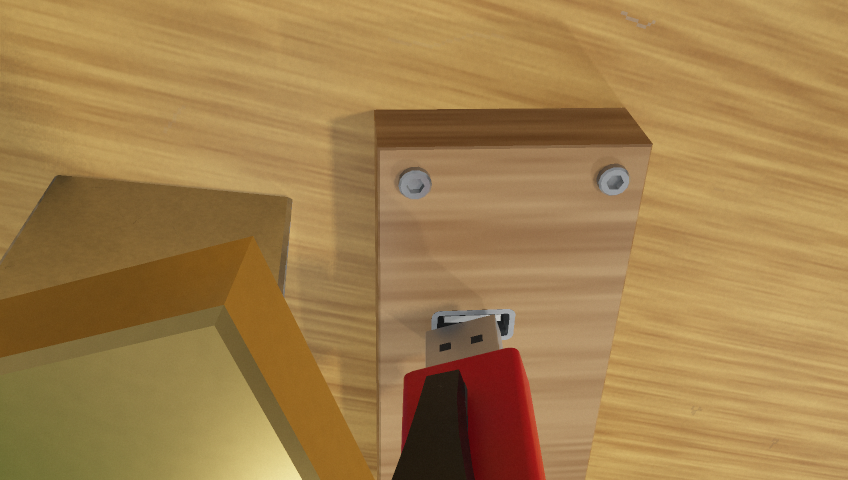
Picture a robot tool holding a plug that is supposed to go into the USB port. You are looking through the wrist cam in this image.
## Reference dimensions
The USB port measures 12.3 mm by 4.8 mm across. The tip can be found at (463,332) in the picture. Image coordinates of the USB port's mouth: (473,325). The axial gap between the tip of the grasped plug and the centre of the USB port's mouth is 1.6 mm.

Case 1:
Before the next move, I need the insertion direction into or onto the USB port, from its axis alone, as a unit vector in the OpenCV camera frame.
[-0.10, -0.54, 0.84]
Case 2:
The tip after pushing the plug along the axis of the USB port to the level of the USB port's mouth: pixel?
(462,326)
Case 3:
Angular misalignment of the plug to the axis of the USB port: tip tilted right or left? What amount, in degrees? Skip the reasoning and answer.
Right, 5°
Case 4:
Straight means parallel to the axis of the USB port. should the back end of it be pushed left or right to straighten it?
right
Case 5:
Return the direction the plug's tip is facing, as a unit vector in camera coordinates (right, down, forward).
[-0.01, -0.51, 0.86]
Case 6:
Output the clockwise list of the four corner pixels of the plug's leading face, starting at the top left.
(425,330), (494,313), (501,334), (433,351)
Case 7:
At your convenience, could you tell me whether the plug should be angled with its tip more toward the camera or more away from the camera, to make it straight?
Toward
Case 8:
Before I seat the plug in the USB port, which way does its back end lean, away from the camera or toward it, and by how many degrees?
Toward the camera, by 3 degrees.
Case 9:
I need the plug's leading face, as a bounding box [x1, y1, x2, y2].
[425, 313, 501, 351]
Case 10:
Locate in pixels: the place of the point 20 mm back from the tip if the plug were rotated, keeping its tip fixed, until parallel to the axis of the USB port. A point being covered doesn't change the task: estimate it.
(480,418)
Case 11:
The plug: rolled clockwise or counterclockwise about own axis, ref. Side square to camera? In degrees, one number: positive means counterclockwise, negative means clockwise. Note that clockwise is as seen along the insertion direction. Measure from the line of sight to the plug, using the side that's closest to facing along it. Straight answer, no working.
13
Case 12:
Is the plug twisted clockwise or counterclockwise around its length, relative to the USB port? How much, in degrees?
Counterclockwise, 19°
